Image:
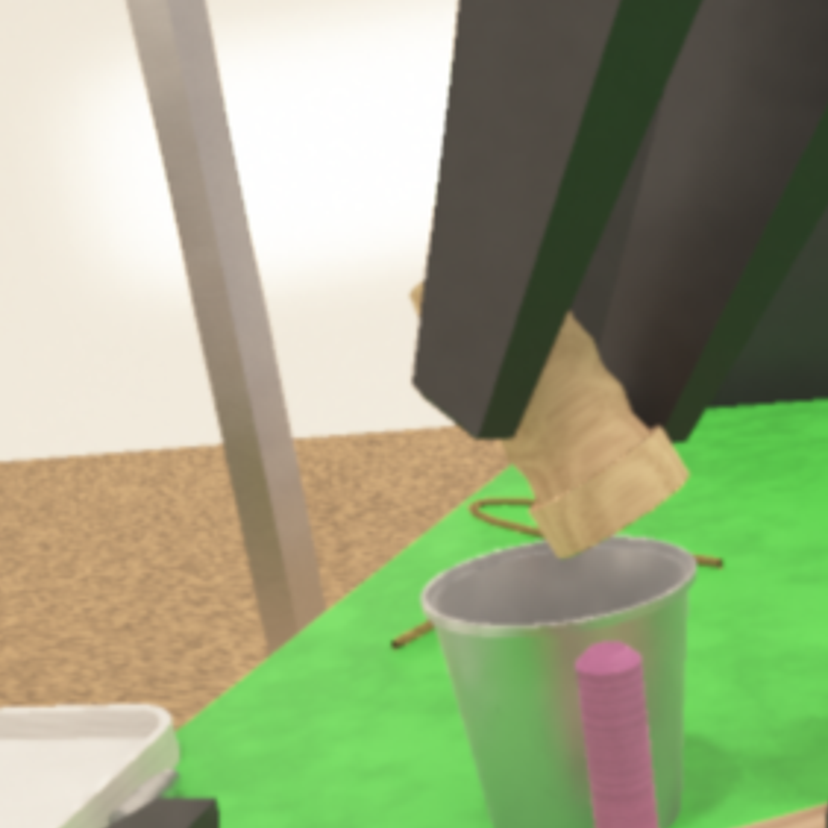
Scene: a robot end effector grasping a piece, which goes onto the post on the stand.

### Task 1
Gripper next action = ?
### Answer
Swing the piece's upper end 26 degrees right and 8 degrees toward the camera, pivoting on its leading end. Move the piece 4.4 mm left and 1.6 mm away from the camera. Then push it straight on.
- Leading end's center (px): (623, 517)
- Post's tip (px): (606, 648)
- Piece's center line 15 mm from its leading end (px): (566, 426)
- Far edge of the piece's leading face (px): (625, 505)
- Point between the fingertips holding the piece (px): (550, 422)
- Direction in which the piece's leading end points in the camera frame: [0.55, 0.82, 0.16]
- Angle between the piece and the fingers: 53 degrees
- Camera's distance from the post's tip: 19.1 cm
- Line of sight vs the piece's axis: 83 degrees
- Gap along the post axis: 20.0 mm
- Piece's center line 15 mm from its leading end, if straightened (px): (612, 411)
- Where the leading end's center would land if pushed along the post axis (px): (636, 649)
